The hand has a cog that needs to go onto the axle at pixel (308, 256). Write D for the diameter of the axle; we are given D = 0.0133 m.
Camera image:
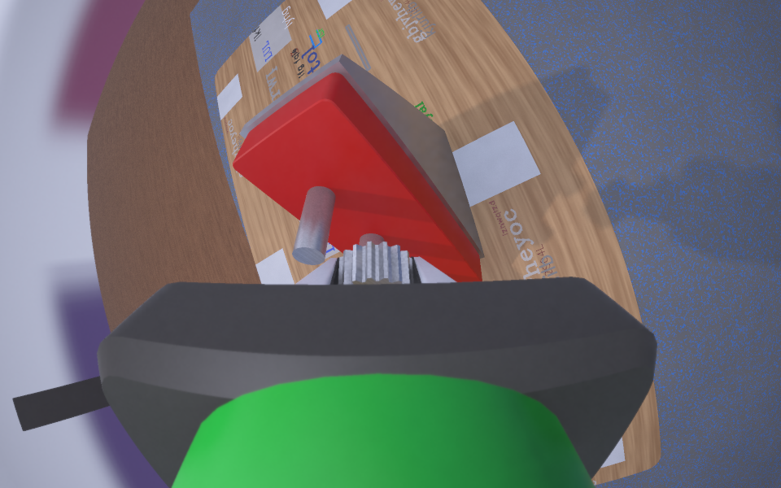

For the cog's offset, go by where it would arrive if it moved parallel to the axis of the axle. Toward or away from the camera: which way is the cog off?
Toward the camera
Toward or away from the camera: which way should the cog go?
Away from the camera
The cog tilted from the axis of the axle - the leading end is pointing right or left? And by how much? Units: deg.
left, 4°
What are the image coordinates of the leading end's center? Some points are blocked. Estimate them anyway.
(375, 262)
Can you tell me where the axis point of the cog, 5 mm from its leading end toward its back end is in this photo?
(375, 273)
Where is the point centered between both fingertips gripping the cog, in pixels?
(375, 267)
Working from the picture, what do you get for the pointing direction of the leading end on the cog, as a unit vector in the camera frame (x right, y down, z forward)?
[-0.04, -0.82, 0.57]
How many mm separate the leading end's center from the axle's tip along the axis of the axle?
2.8 mm
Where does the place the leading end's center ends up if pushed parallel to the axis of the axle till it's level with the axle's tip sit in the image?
(375, 255)
